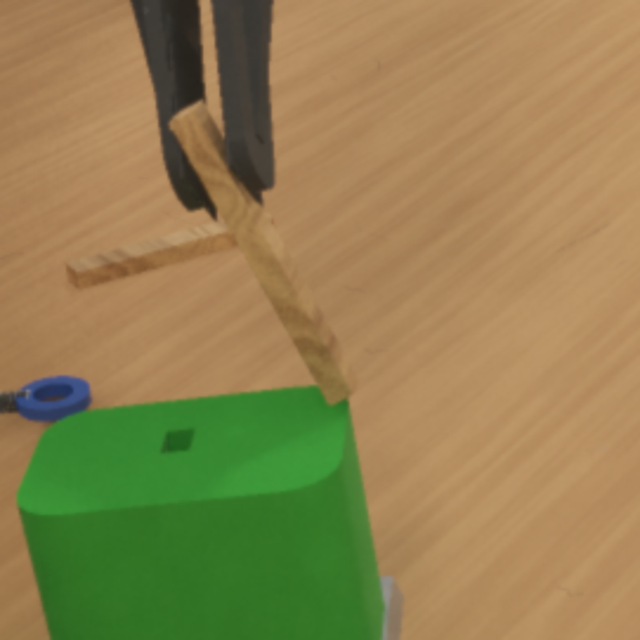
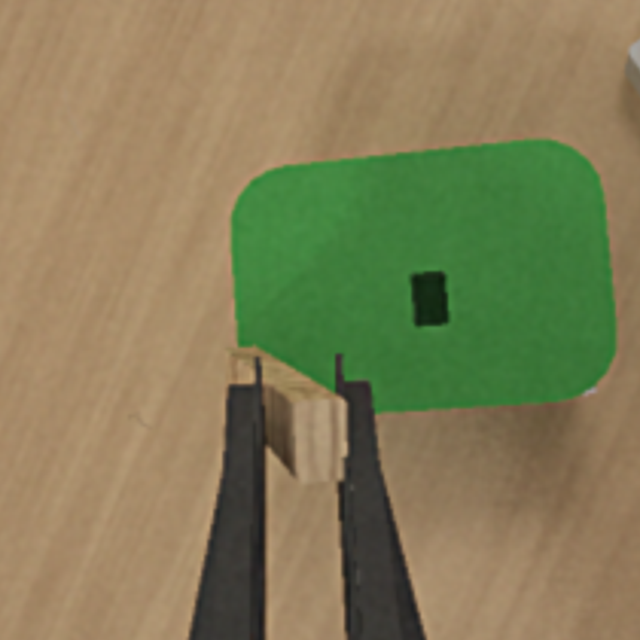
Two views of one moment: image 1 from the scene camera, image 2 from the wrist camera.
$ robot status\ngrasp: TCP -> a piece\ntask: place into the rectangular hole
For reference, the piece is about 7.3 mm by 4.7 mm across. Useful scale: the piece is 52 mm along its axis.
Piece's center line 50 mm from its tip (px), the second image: [315, 436]
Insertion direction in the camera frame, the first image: [0.17, 0.91, 0.38]
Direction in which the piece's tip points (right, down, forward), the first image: [0.48, 0.86, 0.18]

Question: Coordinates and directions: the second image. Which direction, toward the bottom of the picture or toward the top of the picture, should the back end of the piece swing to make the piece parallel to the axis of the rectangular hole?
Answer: Up

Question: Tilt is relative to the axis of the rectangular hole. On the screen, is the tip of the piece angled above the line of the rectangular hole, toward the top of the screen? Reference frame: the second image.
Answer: Yes
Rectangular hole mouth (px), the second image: [429, 298]
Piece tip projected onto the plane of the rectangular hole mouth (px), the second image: [244, 373]
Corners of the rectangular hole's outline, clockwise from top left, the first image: [166, 431], [195, 428], [189, 450], [159, 453]

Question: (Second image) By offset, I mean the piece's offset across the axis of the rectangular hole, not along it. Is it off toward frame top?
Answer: No

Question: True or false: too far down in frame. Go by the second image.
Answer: True
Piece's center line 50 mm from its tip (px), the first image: [193, 125]
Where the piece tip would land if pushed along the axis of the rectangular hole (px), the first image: [345, 399]
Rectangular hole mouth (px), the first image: [177, 440]
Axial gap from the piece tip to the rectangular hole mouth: 1 mm
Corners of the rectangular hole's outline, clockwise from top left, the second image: [409, 273], [445, 270], [449, 324], [414, 327]

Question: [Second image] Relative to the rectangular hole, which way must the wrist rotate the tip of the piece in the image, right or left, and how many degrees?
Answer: Right, 21 degrees

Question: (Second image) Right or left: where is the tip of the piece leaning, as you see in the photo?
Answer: left
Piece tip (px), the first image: [344, 392]
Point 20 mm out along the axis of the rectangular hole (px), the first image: [154, 329]
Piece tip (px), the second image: [242, 373]

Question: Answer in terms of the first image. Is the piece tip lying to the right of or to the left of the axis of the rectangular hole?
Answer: Right

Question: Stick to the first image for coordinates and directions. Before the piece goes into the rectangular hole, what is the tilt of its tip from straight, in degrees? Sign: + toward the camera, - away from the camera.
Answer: +11°

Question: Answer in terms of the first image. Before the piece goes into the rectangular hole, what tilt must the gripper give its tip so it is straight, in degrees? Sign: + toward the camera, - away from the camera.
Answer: -11°
